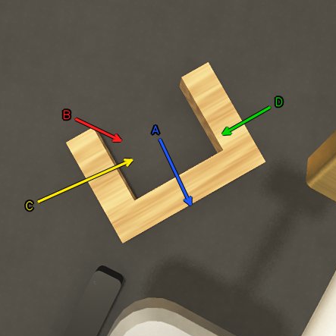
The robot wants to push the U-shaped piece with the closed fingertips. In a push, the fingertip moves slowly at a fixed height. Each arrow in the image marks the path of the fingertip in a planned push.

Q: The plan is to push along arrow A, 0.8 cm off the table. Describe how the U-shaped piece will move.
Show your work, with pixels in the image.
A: The push goes from [159, 139] to [190, 204].
In the image, it goes mostly down.
The center of mass is at [171, 164].
The push's line passes through the center of mass.
Pushing down, through the center of mass, slides it with almost no turn.
Answer: It slides along with almost no turn.
